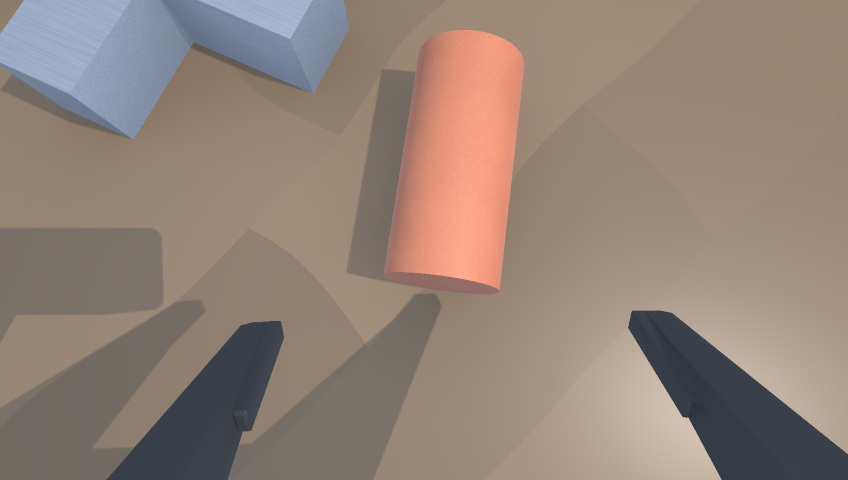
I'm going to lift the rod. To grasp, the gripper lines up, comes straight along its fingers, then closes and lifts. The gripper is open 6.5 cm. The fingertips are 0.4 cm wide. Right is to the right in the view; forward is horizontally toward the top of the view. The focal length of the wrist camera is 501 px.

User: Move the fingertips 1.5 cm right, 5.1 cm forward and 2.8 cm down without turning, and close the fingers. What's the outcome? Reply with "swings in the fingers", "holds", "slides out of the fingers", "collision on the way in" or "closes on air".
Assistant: closes on air
